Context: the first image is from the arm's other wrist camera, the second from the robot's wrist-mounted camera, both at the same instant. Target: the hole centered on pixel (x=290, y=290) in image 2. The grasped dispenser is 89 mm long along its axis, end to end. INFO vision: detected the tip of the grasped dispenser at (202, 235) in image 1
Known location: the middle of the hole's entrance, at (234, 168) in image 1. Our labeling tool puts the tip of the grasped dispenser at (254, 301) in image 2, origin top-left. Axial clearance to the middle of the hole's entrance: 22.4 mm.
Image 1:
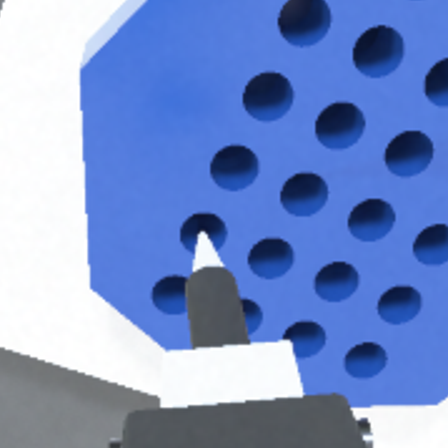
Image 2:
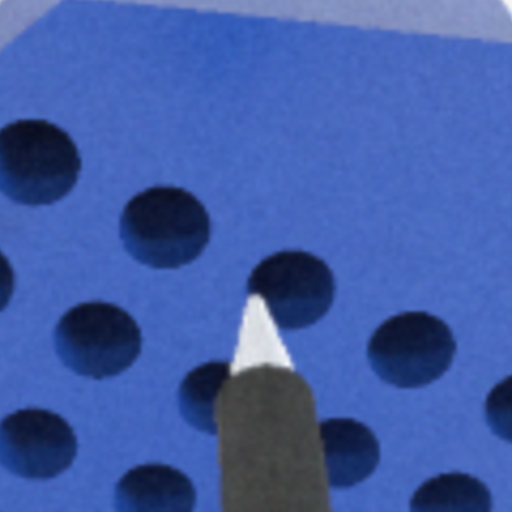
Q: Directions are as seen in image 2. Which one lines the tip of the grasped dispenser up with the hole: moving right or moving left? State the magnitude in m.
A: Right, 0.0046 m
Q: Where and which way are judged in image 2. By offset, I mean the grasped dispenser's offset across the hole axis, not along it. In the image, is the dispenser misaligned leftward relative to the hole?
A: Yes
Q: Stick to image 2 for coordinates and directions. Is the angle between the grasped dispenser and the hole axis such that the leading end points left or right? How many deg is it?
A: 0°
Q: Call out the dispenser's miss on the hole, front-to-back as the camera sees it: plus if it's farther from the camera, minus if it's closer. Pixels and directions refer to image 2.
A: -10.8 mm
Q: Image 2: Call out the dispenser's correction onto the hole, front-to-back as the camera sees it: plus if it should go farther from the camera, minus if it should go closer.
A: +10.8 mm
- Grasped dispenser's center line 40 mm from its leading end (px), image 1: (218, 333)
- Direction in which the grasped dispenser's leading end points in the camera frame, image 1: [-0.04, -0.45, 0.89]
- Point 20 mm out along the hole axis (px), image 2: (301, 365)
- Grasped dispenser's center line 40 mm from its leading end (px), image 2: (274, 496)
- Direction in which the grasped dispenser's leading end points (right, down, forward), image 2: [0.00, -0.48, 0.88]
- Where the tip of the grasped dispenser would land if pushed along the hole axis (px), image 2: (246, 221)
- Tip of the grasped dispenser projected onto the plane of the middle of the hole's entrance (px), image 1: (195, 195)
